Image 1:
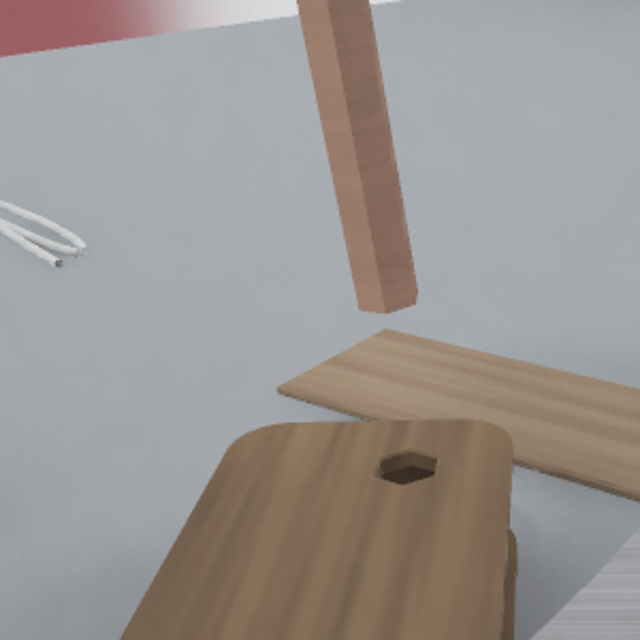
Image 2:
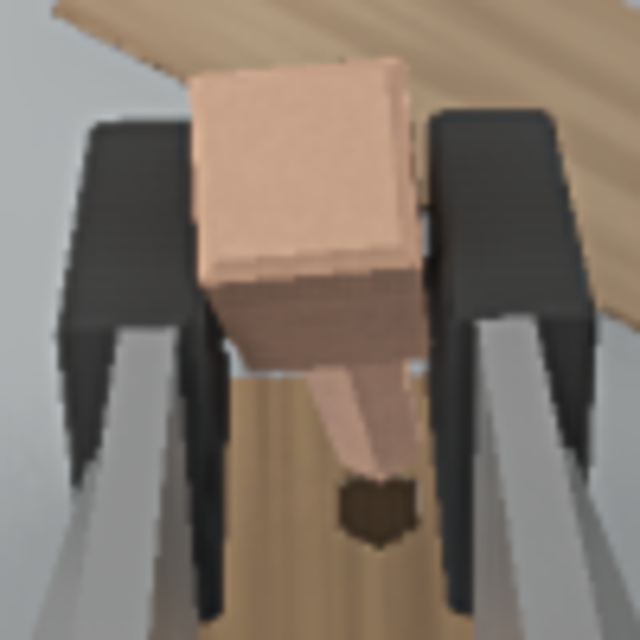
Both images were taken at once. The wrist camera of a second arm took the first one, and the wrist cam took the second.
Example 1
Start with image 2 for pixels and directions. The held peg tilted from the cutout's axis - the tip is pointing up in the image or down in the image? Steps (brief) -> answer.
Tip at x=378, y=436
50 mm back along its center line: x=344, y=316
If it were straight, that would be at x=391, y=281
The difference has a component of 33.8 px down in the image
At about 13.56 px/mm, that's 33.8 / 13.56 = 2.5 mm
Its rear end leans asin(2.5 / 50) = 3° that way, so its tip points up in the image
Final answer: Up
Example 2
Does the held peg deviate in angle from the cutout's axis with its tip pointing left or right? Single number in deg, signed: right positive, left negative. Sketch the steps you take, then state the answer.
Tip at x=378, y=436
50 mm back along its center line: x=344, y=316
If it were straight, that would be at x=391, y=281
The difference has a component of 46.9 px left
At about 14.13 px/mm, that's 46.9 / 14.13 = 3.3 mm
Its rear end leans asin(3.3 / 50) = 4° that way, so its tip points right
Final answer: 4
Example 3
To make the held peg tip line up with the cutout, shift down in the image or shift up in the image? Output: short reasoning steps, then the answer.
Tip at x=378, y=436, cutout at x=378, y=504
Gap along the axis ≈ 24.2 mm
Pushed straight in, it lands at x=373, y=488
Its miss has a component of 16.7 px up in the image
Scale that way ≈ 9.52 px/mm
Offset = 16.7 / 9.52 = 1.8 mm
Final answer: Down
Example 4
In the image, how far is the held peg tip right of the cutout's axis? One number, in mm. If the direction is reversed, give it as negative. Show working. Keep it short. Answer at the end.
Tip at x=378, y=436, cutout at x=378, y=504
Gap along the axis ≈ 24.2 mm
Pushed straight in, it lands at x=373, y=488
Its miss has a component of 4.8 px left
Scale that way ≈ 9.7 px/mm
Offset = 4.8 / 9.7 = 0.5 mm
Final answer: -0.5
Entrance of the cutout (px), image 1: x=407, y=466
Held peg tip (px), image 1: x=389, y=300
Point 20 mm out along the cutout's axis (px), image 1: x=393, y=335
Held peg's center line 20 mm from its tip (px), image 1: x=361, y=149
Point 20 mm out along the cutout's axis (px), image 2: x=382, y=464
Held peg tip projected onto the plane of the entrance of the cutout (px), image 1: x=405, y=460
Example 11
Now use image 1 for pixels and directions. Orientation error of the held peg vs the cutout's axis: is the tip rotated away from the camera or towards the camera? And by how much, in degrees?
2° away
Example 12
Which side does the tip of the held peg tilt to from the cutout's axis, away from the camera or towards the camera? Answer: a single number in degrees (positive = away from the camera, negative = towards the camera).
2
